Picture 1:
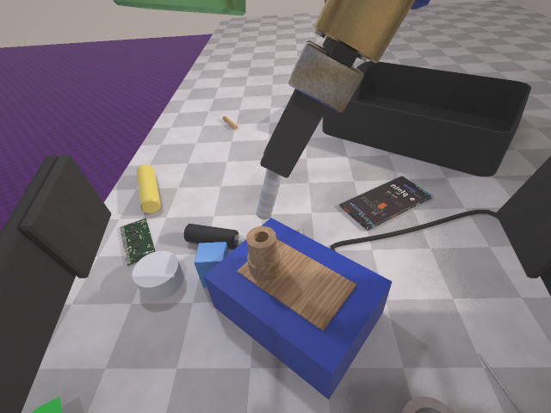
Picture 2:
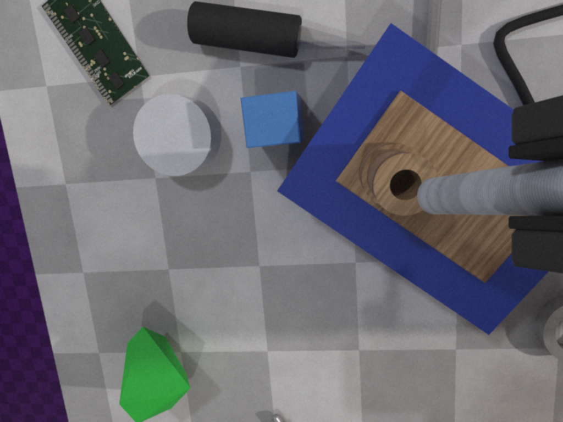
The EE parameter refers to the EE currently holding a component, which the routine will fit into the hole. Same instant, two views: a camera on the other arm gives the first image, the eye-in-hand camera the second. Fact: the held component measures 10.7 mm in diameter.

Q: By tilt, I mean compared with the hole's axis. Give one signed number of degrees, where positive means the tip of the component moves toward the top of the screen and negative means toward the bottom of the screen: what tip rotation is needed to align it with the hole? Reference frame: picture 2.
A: 12

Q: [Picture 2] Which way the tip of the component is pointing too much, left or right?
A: It points too much to the left.

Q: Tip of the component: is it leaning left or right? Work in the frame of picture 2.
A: Left.

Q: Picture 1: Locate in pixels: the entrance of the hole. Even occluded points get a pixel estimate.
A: (261, 236)

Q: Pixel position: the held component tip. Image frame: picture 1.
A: (262, 216)

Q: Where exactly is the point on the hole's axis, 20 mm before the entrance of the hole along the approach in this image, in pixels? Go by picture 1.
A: (258, 217)

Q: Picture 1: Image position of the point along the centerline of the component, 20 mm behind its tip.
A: (269, 191)

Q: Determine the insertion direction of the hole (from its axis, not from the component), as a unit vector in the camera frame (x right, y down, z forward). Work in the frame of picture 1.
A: [0.06, 0.75, 0.66]

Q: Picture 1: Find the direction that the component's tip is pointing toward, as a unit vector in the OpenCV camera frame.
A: [-0.24, 0.84, 0.49]

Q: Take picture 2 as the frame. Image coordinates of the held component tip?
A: (431, 196)

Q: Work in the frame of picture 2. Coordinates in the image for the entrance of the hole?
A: (405, 184)

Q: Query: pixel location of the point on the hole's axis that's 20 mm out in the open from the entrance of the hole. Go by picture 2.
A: (419, 195)

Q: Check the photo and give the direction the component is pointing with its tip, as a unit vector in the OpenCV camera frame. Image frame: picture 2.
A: [-0.18, 0.00, 0.98]

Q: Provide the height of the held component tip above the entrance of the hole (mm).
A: 21.0

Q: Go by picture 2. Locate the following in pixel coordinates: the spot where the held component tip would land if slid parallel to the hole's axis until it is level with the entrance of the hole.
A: (415, 185)

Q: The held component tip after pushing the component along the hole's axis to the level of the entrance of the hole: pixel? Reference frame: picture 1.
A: (265, 236)

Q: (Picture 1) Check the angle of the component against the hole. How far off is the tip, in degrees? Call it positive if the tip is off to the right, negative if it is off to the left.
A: -19°

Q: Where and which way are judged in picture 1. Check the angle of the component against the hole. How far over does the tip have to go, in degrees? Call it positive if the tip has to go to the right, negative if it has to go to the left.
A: +19°
